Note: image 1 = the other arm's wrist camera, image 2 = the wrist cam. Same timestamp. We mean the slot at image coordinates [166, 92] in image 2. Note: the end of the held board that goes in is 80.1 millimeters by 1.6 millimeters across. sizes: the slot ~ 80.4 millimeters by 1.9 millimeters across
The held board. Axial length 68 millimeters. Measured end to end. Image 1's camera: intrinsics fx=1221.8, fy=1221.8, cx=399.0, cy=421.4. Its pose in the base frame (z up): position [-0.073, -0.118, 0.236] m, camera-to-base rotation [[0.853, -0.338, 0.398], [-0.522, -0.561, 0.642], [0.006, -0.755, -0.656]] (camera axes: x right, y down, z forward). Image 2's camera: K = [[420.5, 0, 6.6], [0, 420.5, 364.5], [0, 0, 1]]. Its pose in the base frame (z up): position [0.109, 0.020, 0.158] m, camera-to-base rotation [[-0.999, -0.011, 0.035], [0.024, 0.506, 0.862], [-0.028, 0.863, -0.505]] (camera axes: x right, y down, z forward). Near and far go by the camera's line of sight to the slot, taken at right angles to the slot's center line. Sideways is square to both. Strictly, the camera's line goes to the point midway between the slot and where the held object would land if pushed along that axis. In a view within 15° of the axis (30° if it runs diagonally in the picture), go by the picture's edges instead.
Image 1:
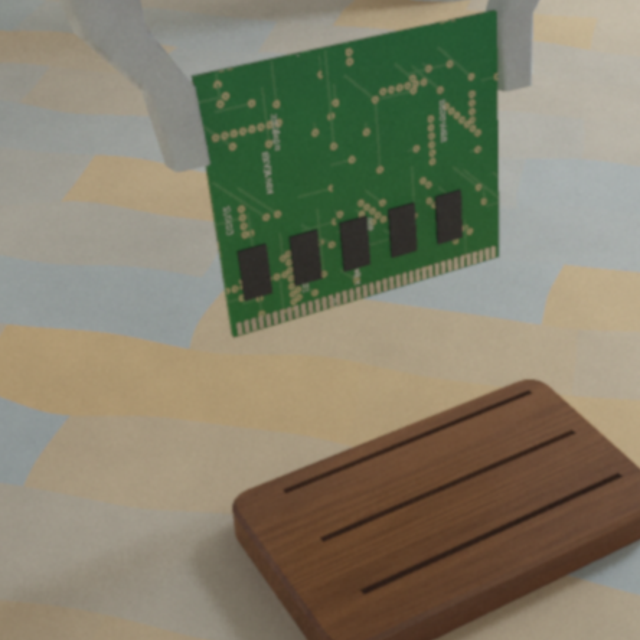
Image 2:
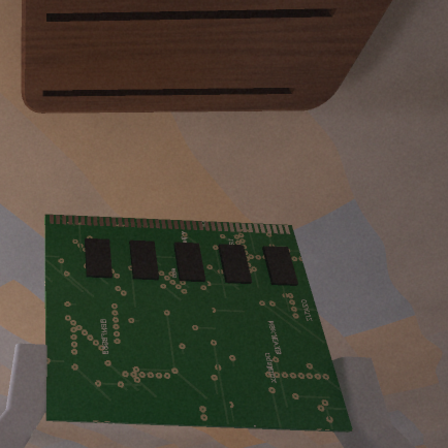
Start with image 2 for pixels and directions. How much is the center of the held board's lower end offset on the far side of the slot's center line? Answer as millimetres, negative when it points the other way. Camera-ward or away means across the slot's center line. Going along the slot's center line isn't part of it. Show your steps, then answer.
Image 2: leading end at (168, 220), slot at (166, 92)
Image 1: leading end at (371, 295), slot at (413, 439)
Let g be the gap along the axis, d the offset away from image 2's camera, and s the offset to the right in image 2
s ≈ -9.5 mm
In image 2 it looks 34.2 mm out along the axis: 0.51 g + 0.86 d + 0.05 s = 34.2
In image 1 it looks 38.5 mm out along the axis: 0.75 g + 0.32 d - 0.58 s = 38.5
Solving: g = 35.9 mm, d = 19.1 mm
Answer: 19.1

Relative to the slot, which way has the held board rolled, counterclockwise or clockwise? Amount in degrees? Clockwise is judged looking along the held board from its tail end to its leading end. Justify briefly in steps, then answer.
Across its leading end, its midline runs from (50, 215) to (284, 225)
Matched to the slot, that would run from (49, 220) to (288, 221)
So it's rolled about 3° clockwise
Answer: 3 degrees clockwise

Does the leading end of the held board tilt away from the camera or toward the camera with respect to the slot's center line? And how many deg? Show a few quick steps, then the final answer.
If it were straight, the held board would be seen about 44° from end-on
It's seen about 50° from end-on
Its tail end leans 50 - 44 = 6° away from the camera, so its leading end points toward the camera
Answer: 6 degrees toward

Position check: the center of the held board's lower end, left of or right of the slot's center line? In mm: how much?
9.5 mm left

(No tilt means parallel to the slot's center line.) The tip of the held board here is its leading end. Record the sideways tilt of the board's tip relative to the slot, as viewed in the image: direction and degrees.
Right, 4°

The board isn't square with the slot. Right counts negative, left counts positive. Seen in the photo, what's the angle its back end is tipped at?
4°
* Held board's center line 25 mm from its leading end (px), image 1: (364, 209)
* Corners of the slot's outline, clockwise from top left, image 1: (287, 487), (524, 391), (528, 395), (290, 491)
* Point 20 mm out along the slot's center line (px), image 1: (414, 383)
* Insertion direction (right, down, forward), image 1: [-0.01, 0.76, 0.66]
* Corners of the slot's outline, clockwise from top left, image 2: (47, 90), (290, 87), (287, 93), (47, 96)
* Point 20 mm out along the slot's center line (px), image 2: (177, 127)
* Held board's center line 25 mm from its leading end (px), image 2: (177, 286)
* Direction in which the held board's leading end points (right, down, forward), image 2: [0.03, -0.92, 0.39]
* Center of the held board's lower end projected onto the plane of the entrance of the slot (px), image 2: (151, 153)
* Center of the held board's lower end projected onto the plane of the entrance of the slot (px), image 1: (372, 398)
